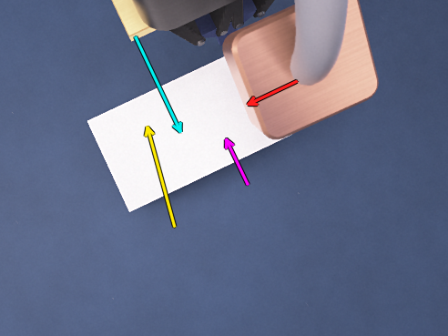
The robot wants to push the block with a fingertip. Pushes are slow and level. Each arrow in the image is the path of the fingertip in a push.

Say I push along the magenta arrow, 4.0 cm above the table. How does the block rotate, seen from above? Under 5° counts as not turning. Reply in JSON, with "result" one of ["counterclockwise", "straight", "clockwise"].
{"result": "counterclockwise"}
